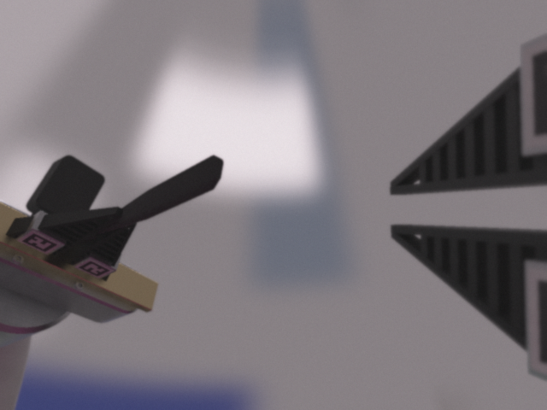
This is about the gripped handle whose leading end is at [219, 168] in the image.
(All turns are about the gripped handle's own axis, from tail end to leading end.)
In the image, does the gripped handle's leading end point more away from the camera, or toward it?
Toward

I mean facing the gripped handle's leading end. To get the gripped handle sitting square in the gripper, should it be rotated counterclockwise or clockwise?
Clockwise

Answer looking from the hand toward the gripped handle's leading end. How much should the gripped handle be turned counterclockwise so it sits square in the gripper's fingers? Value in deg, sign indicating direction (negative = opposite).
7
